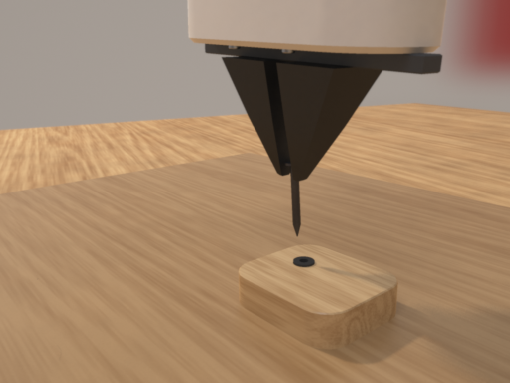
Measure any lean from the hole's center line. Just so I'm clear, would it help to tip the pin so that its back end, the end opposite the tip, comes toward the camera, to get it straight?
Yes
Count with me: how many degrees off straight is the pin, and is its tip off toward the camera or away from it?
4 degrees, toward the camera.
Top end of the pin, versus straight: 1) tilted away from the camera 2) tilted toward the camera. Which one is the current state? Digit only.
1
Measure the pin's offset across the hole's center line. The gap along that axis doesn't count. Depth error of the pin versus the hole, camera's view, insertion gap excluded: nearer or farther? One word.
farther
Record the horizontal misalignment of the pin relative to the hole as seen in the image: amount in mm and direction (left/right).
3.1 mm left
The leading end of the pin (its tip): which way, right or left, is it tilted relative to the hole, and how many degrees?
Right, 3°
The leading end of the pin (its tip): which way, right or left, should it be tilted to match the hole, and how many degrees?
Left, 3°
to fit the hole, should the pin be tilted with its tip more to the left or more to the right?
left
